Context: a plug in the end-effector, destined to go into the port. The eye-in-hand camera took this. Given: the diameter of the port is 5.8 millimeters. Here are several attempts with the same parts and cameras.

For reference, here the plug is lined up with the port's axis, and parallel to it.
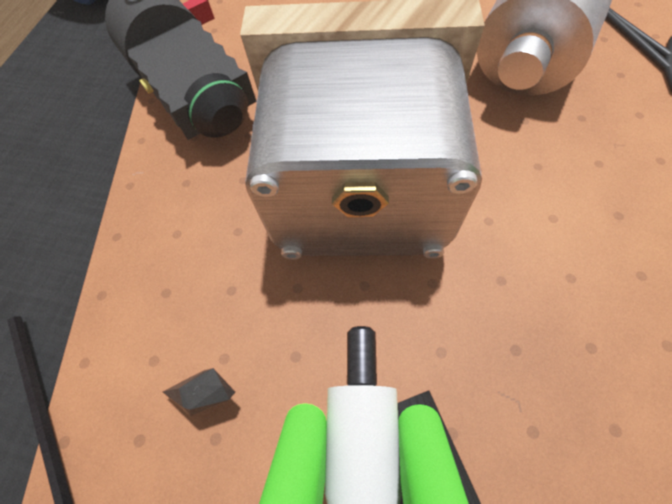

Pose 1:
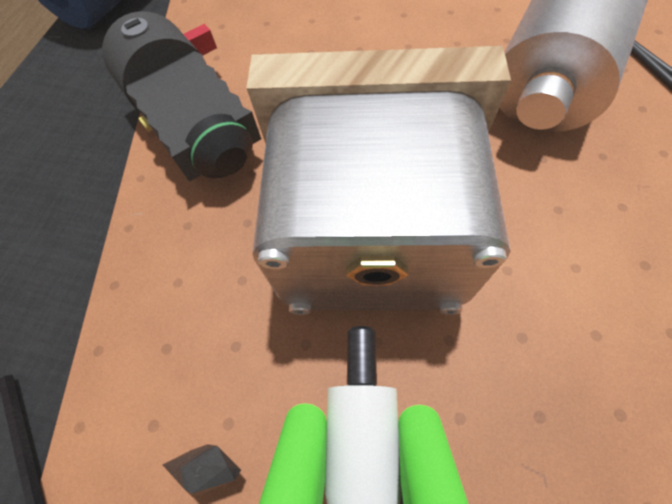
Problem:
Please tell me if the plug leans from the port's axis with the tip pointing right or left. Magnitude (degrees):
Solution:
0°

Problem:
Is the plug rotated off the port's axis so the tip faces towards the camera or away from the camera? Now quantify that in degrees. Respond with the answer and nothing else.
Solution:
0°

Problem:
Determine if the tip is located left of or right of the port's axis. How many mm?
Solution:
Left, 3 mm

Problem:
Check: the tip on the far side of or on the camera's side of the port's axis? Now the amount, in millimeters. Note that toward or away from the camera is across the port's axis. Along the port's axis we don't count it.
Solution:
Camera's side, 1 mm

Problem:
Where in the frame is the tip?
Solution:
(361, 328)

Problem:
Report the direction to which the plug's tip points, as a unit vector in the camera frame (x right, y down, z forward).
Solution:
[0.01, -0.91, 0.42]

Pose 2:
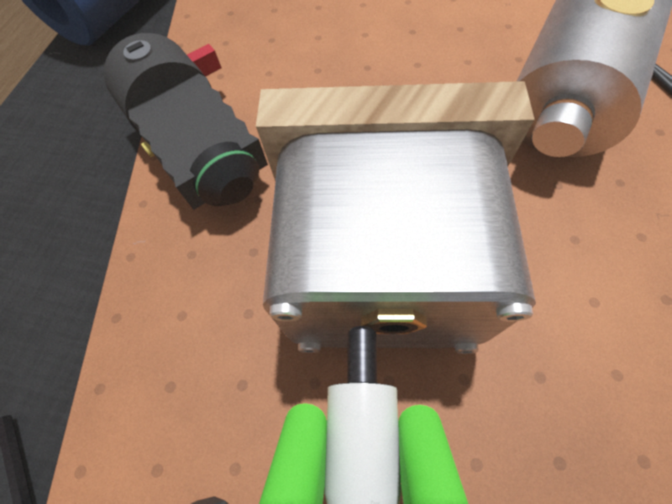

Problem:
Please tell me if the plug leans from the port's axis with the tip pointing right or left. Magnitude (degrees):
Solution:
0°

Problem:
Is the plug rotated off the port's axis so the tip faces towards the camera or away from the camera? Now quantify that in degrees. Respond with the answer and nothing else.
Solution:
Away, 3°

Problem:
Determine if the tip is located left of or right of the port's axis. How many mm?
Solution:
Left, 6 mm

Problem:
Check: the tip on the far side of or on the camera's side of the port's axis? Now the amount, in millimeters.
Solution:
Camera's side, 1 mm

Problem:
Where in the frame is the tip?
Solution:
(361, 328)

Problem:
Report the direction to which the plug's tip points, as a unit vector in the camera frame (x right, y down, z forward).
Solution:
[0.02, -0.89, 0.46]

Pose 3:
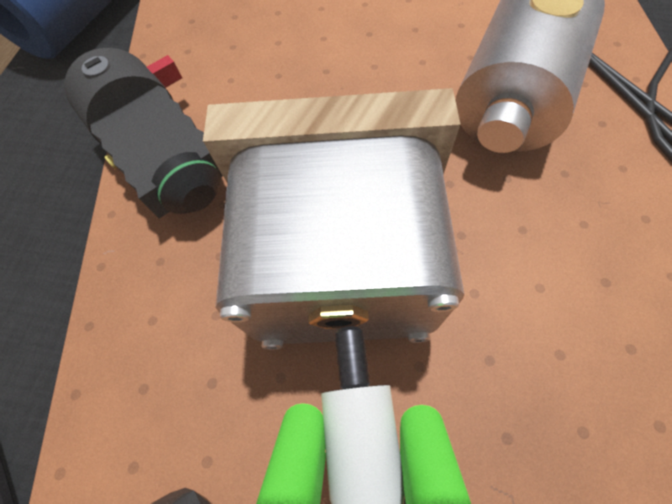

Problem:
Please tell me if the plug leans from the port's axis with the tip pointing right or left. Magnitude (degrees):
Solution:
Left, 4°

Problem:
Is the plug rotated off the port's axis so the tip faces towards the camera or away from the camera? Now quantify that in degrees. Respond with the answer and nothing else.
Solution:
Towards, 1°

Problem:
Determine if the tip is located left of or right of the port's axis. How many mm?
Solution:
Right, 2 mm

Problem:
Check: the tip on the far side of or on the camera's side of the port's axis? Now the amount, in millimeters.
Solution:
Camera's side, 8 mm

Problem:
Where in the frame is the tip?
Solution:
(348, 328)

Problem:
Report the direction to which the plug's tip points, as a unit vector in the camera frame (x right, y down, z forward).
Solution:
[-0.11, -0.92, 0.38]
